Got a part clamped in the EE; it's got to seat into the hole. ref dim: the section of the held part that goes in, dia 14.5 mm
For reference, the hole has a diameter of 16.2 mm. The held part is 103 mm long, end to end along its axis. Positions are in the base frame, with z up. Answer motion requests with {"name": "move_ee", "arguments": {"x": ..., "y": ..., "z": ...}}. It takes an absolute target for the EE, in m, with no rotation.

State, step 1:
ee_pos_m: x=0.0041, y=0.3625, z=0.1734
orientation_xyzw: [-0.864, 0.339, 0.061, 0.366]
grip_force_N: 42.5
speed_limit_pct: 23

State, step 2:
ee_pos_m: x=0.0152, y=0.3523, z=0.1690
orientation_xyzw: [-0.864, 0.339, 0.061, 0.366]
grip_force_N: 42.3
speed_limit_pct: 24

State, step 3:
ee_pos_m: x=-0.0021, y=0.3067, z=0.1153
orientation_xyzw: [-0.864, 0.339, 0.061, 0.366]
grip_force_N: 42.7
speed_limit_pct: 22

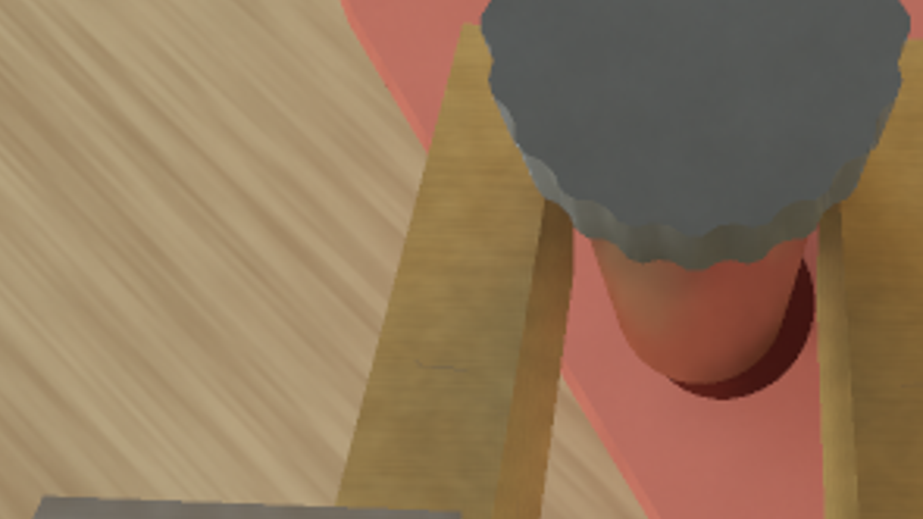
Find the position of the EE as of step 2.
x=0.0152, y=0.3523, z=0.1690
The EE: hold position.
{"name": "move_ee", "arguments": {"x": -0.0021, "y": 0.3067, "z": 0.1153}}
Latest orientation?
[-0.864, 0.339, 0.061, 0.366]
